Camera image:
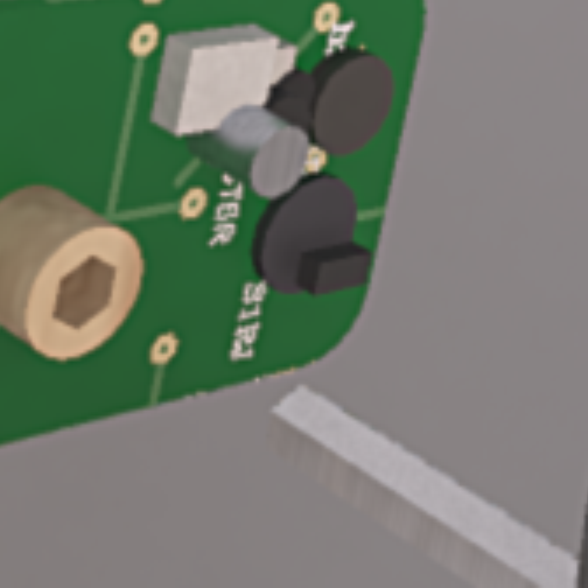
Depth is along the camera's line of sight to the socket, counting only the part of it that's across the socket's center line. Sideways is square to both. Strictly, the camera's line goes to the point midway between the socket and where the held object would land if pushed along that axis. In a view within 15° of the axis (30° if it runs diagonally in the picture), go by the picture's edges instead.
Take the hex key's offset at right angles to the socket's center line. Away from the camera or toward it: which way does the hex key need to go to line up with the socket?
toward

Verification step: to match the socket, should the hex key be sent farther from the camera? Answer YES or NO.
NO
